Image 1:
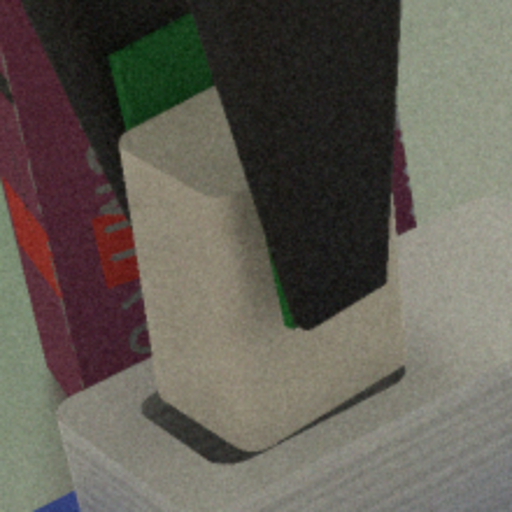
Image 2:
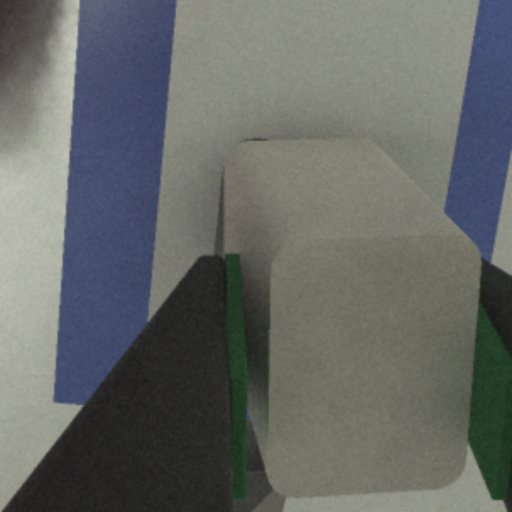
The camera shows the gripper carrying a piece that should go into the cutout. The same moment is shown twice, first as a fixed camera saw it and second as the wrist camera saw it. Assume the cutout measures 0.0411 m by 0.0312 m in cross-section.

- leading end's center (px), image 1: (283, 373)
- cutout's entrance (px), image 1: (272, 388)
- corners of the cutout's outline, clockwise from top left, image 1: (128, 405), (317, 311), (418, 372), (224, 472)
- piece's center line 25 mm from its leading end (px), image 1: (268, 256)
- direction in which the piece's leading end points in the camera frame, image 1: [0.09, 0.78, 0.61]
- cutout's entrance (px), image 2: (300, 253)
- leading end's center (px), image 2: (301, 242)
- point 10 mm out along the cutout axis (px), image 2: (304, 273)
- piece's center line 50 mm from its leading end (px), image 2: (369, 365)
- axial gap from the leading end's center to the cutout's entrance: 2 mm
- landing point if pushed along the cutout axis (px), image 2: (301, 239)
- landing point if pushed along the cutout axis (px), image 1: (284, 382)
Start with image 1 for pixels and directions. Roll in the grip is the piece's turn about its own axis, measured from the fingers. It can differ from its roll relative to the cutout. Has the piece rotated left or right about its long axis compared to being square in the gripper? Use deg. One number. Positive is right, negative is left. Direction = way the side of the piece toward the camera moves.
0
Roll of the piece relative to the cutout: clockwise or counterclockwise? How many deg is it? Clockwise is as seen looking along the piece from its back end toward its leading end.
counterclockwise, 6°
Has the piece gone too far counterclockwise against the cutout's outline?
Yes
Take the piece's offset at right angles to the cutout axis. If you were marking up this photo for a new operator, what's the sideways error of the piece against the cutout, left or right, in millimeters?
Right, 2 mm
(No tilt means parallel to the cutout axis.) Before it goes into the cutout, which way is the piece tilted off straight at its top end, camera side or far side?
Camera side
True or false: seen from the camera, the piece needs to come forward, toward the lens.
True
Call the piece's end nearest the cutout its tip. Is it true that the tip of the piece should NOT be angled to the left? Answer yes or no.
yes
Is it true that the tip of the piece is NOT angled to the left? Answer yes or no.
no
